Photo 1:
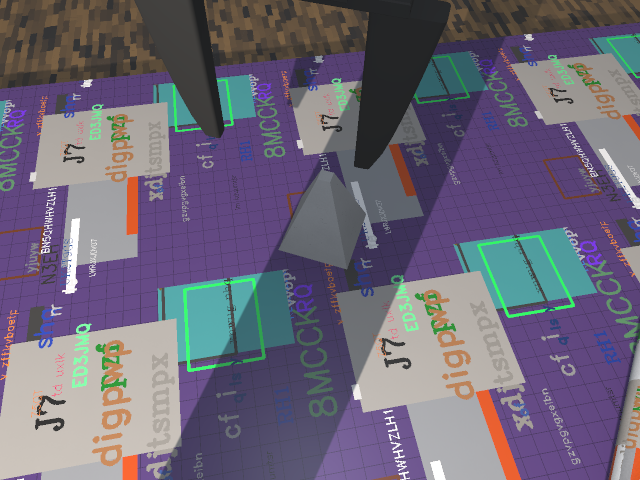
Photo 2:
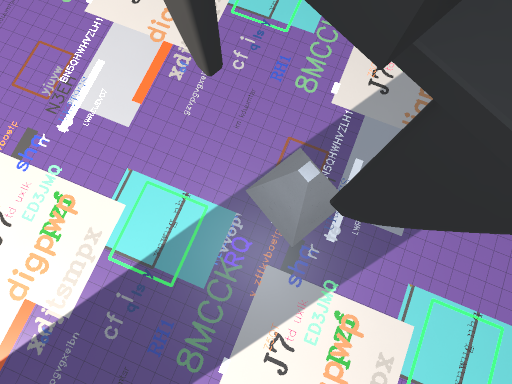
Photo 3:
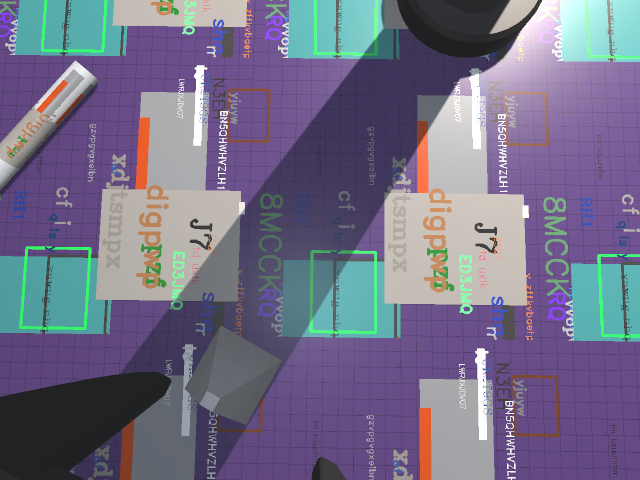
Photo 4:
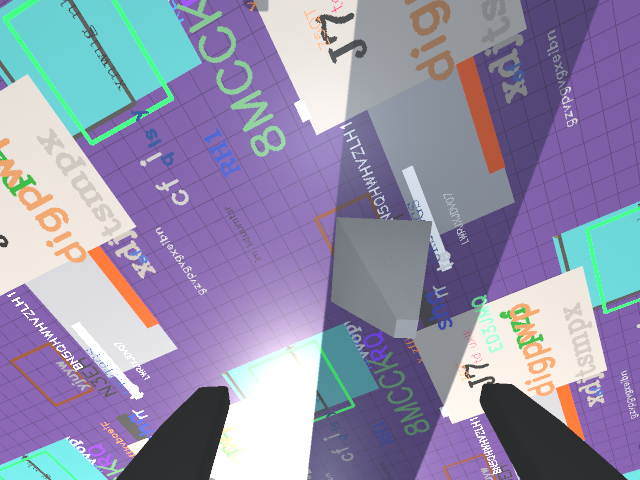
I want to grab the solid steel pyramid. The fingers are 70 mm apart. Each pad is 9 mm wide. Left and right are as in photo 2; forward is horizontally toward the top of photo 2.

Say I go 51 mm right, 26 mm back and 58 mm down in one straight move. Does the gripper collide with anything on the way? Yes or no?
Yes
